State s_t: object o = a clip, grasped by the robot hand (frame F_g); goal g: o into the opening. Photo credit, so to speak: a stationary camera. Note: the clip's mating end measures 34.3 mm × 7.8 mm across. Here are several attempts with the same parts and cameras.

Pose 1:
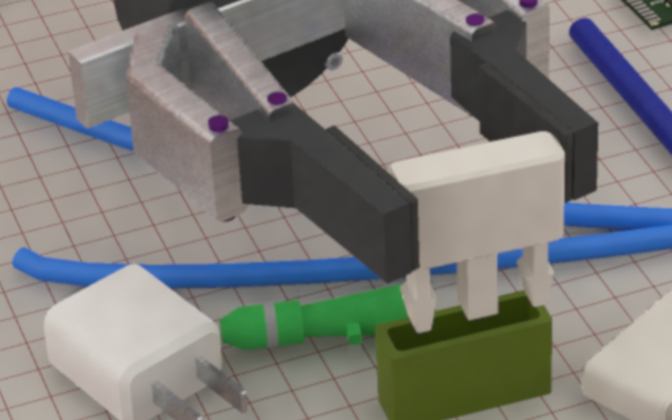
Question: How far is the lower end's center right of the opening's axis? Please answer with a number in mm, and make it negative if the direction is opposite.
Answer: 3.1

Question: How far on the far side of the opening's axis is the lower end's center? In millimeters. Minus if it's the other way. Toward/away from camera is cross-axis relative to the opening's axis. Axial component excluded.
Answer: -8.1

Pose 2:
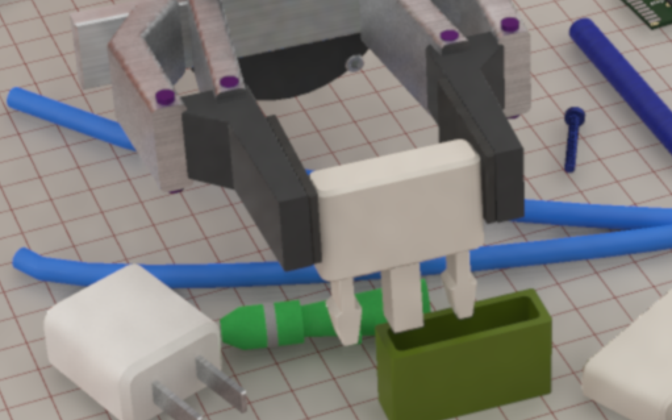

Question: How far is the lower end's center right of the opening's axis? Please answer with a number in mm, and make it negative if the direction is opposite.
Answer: -13.8

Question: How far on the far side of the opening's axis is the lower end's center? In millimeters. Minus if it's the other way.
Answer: -3.4

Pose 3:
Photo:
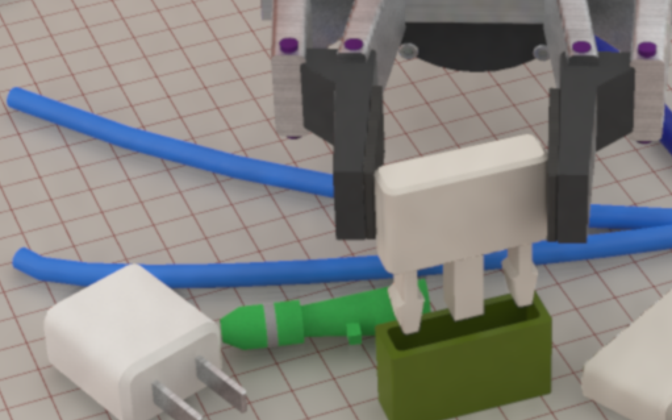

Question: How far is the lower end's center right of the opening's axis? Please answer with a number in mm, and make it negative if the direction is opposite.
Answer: 0.0

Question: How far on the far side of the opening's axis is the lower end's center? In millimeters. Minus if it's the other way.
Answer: -0.1

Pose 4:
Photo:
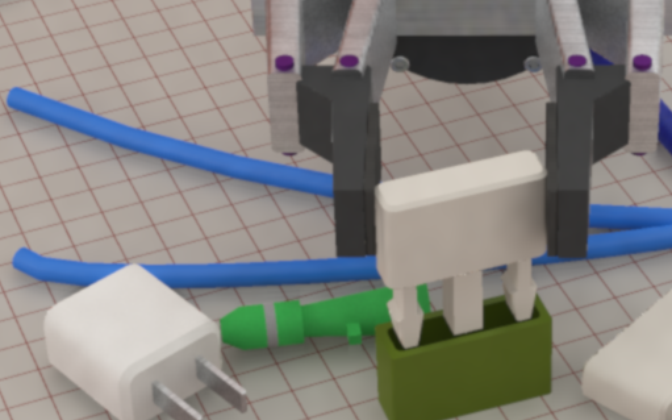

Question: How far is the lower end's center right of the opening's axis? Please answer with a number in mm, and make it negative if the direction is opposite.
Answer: -0.3

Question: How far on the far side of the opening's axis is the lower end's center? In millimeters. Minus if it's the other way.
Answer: -0.1
